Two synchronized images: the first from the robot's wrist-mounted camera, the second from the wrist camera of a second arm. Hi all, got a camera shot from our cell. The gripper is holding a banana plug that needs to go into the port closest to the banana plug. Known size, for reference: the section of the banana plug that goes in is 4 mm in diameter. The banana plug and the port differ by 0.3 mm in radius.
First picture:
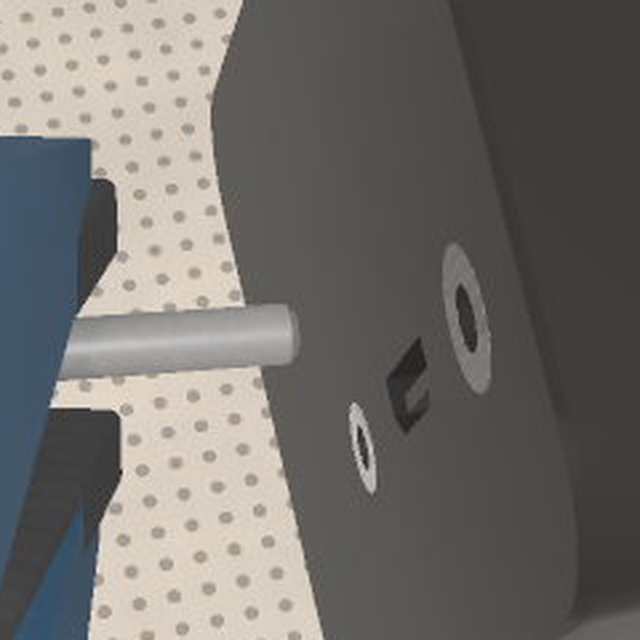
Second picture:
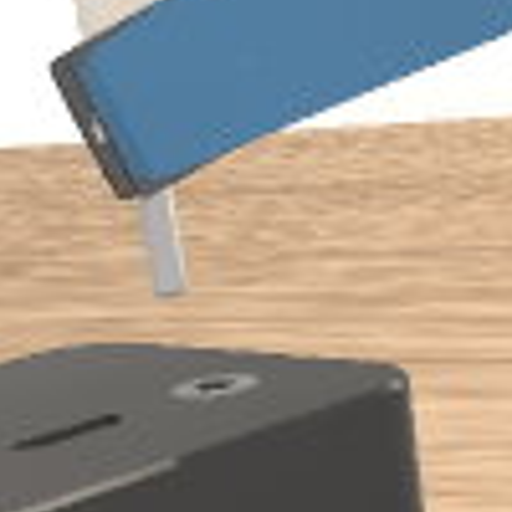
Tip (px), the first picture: (294, 333)
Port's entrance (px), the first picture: (466, 318)
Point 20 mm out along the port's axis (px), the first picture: (165, 378)
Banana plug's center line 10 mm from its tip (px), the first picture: (142, 343)
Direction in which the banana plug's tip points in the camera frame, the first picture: [0.95, -0.06, 0.30]
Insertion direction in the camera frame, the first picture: [0.94, -0.18, 0.28]
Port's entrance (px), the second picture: (214, 385)
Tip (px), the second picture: (171, 296)
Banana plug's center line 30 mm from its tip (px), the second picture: (124, 23)
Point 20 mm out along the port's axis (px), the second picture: (190, 208)
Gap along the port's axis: 10.7 mm
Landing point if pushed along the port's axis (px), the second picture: (184, 390)
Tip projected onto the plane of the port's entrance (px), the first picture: (451, 302)
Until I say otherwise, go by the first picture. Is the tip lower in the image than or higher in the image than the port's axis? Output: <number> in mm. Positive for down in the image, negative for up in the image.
-1.3
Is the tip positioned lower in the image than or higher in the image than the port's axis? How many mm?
Higher, 1.3 mm
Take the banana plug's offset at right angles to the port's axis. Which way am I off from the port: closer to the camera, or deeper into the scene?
Deeper into the scene.
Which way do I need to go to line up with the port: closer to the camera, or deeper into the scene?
Closer to the camera.
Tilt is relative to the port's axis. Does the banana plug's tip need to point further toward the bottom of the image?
No
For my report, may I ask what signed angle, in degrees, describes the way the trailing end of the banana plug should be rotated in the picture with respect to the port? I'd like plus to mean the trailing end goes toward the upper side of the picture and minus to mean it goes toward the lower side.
-7°
